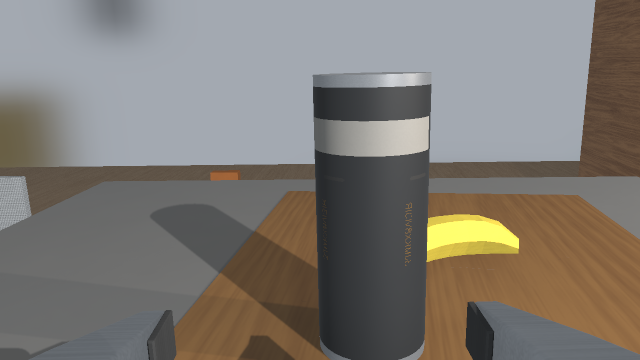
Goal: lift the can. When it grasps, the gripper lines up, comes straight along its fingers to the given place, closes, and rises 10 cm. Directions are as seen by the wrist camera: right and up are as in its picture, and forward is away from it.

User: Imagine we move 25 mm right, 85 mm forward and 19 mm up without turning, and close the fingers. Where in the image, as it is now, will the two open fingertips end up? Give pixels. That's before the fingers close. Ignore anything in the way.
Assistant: (285, 231) and (464, 226)

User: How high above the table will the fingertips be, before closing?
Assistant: 65 mm

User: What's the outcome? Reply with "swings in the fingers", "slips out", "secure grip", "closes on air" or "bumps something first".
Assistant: slips out

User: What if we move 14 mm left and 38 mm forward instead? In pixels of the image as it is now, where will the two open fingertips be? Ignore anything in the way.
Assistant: (167, 298) and (394, 292)
